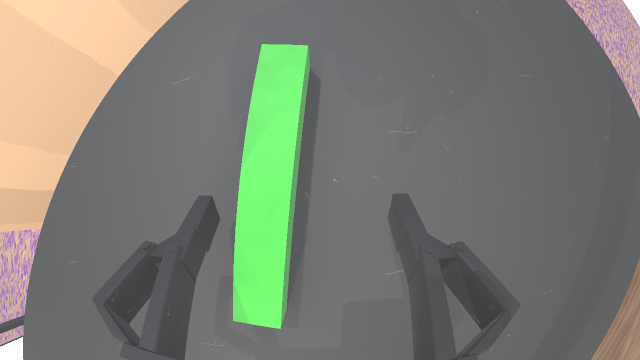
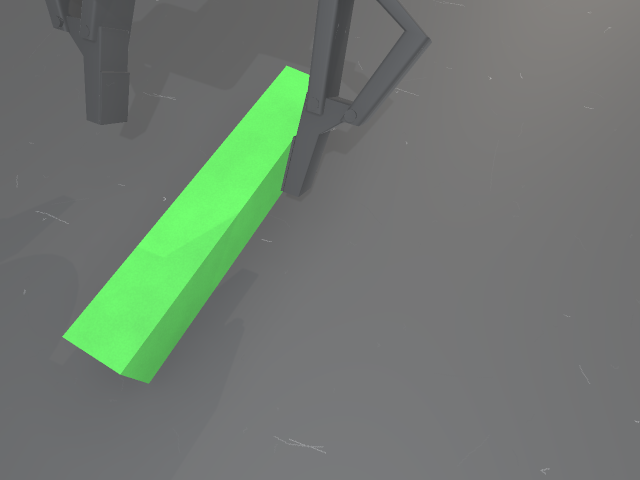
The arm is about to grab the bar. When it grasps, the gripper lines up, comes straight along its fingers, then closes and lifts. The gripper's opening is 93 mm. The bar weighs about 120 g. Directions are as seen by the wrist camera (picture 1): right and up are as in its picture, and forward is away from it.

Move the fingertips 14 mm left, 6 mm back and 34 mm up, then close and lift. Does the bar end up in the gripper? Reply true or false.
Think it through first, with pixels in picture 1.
Open fingertips: (189, 145) and (364, 140)
Their height above the table: 36 mm
Way in: clear.
Between the pads: nothing. They close 4 mm short of it.
Answer: false

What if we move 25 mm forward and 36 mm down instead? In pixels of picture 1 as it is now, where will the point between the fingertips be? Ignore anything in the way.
(304, 260)

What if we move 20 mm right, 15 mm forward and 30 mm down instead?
(337, 255)

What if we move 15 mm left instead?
(272, 207)

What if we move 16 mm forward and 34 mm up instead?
(303, 145)

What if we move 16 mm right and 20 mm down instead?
(332, 245)

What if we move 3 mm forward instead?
(301, 207)
